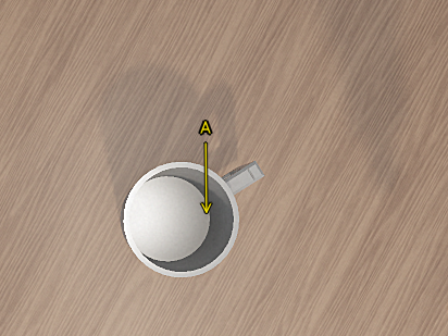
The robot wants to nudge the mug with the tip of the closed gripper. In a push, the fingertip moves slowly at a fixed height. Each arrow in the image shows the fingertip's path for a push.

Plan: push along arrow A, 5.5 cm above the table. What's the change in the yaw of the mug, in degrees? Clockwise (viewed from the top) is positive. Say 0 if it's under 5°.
21

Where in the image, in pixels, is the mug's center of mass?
(179, 214)

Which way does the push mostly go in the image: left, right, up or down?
down

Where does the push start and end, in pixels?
From (205, 143) to (206, 212)
